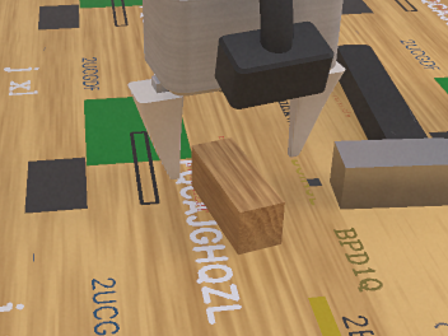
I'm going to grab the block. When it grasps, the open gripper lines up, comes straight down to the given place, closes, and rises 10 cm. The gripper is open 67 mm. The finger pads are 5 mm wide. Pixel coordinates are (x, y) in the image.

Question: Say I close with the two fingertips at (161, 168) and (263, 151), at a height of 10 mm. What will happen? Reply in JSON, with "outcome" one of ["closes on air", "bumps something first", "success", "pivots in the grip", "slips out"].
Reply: {"outcome": "closes on air"}
